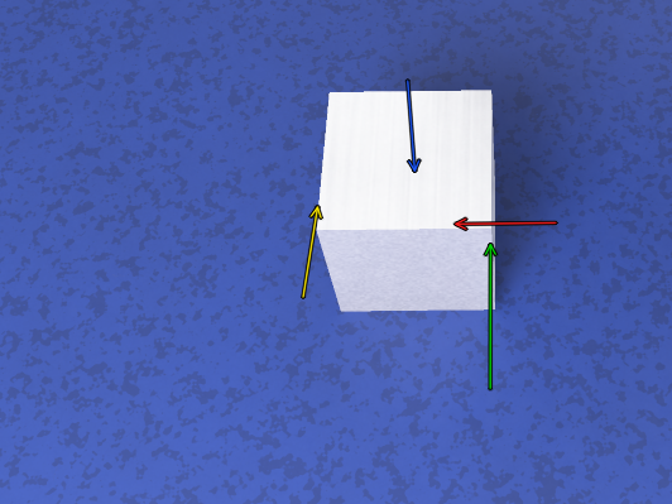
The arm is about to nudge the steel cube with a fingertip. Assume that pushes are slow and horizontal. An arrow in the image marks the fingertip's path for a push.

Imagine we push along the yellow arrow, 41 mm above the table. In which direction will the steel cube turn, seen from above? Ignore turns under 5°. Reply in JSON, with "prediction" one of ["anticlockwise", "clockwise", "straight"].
{"prediction": "clockwise"}
